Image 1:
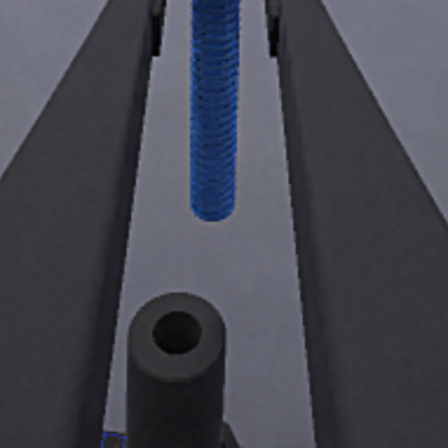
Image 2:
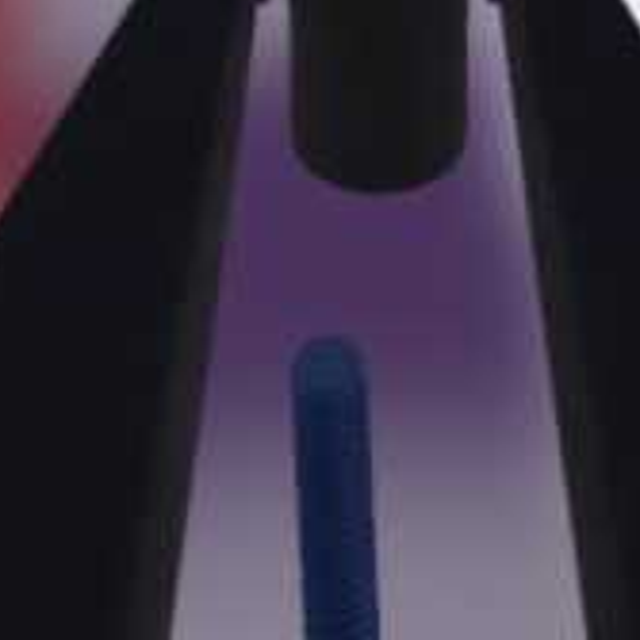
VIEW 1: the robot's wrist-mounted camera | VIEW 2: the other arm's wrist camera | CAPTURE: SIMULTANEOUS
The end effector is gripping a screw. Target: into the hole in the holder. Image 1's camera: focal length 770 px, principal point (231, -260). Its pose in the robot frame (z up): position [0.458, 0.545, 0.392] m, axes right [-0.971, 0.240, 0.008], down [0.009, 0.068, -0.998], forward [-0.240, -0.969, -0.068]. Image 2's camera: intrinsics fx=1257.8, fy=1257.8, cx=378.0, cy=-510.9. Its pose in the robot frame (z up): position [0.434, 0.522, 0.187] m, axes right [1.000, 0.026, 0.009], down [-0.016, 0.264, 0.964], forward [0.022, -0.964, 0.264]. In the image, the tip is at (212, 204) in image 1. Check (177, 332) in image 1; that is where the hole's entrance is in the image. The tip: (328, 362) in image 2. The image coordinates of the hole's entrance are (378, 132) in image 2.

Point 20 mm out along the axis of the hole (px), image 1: (180, 229)
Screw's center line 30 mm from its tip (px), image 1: (214, 49)
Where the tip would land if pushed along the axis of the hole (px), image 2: (326, 143)
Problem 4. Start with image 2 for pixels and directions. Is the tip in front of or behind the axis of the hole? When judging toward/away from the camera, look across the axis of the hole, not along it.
In front
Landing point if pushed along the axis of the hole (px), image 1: (207, 333)
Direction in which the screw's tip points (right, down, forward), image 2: [-0.04, -0.99, -0.09]
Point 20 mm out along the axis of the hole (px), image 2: (378, 308)
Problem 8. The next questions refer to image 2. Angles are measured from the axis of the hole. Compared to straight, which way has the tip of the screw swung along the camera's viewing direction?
Away from the camera
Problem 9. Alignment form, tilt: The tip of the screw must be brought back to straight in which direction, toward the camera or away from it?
The tip must be brought back 6° toward the camera.
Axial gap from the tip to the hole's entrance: 25 mm
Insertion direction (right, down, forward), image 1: [-0.04, 0.99, 0.14]
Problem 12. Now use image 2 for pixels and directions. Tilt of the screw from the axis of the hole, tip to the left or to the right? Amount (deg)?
Left, 2°
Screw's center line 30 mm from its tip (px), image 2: (342, 633)
